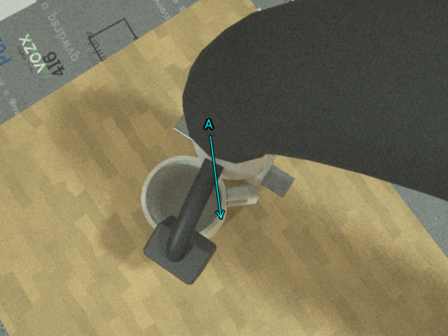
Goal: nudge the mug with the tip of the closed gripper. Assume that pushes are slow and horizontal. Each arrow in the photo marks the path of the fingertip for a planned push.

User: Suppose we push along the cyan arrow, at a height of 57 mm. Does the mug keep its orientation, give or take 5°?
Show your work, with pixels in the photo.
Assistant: The push goes from [210, 136] to [221, 218].
In the photo, it goes mostly down.
The center of mass is at [195, 202].
The push's line passes right of the center of mass.
Pushing down, right of the center of mass, turns it clockwise.
Answer: No
